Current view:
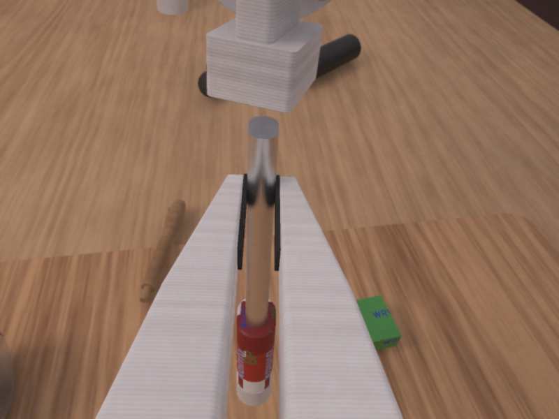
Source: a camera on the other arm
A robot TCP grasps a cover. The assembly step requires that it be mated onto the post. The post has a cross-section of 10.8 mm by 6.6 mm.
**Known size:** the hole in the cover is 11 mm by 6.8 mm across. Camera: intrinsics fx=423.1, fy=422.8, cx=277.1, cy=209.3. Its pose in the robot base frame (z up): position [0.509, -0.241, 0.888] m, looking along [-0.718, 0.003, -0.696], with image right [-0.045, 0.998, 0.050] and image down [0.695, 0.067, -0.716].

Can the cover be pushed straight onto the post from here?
No. Twist the cover 18° counterclockwise, as seen from its tail end. Then guide it straight on.
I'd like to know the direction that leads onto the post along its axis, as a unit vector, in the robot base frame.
[0.11, 0.00, -0.99]
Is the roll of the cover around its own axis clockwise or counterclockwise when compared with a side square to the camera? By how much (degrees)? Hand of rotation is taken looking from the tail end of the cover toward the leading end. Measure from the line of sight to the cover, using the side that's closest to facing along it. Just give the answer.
18° clockwise
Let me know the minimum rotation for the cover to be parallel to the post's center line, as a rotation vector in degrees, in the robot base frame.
[2, 0, 0]
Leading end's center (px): (265, 86)
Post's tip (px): (263, 127)
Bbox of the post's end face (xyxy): [247, 116, 278, 138]
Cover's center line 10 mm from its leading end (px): (268, 35)
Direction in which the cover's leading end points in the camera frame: [-0.09, 0.79, 0.61]
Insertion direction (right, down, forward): [-0.05, 0.79, 0.61]
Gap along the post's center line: 9 mm
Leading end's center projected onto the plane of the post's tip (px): (263, 126)
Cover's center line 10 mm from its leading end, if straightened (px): (266, 35)
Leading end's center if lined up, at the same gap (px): (265, 86)
